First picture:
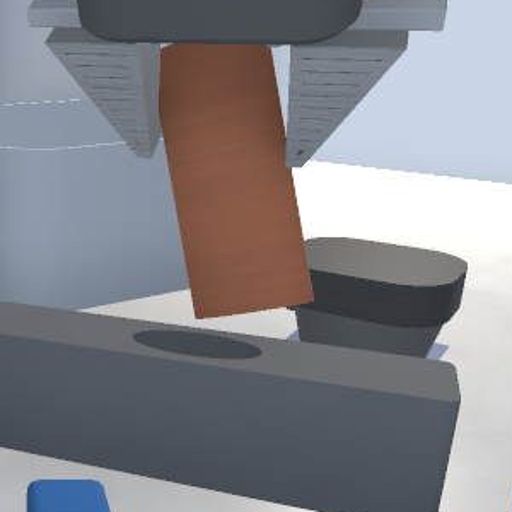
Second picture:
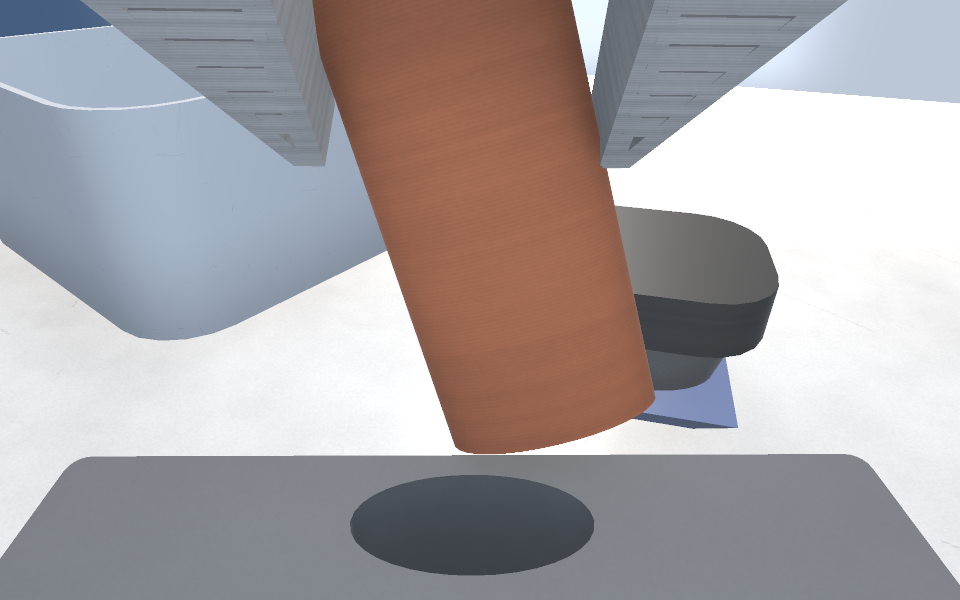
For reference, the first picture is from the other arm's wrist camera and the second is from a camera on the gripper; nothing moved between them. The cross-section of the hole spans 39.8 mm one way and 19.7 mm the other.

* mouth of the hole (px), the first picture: [195, 344]
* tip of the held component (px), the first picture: [253, 309]
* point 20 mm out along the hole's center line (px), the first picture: [200, 282]
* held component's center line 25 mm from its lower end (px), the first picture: [239, 231]
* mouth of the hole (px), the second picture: [472, 521]
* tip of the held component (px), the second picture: [552, 418]
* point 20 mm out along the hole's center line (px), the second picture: [474, 429]
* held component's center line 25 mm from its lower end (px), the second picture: [516, 290]
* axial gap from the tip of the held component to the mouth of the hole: 8.0 mm
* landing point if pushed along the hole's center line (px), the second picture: [549, 451]
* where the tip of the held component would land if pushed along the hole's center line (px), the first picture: [250, 333]

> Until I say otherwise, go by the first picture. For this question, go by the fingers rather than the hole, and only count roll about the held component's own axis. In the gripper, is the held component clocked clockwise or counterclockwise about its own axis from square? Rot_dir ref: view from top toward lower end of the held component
clockwise

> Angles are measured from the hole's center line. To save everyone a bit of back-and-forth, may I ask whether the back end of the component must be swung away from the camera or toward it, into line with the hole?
Toward

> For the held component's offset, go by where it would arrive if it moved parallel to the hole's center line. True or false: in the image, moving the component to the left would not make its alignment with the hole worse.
True

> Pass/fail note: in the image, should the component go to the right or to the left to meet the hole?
To the left

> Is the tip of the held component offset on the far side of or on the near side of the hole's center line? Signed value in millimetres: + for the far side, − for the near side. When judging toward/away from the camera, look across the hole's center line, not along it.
13.3

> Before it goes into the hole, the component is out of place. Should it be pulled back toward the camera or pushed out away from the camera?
Pulled back

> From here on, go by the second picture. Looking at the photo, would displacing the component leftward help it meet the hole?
Yes

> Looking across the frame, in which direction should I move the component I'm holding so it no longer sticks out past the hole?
To the left.

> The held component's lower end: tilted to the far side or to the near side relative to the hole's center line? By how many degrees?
10.2° to the near side

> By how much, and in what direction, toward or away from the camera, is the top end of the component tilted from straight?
10.2° away from the camera
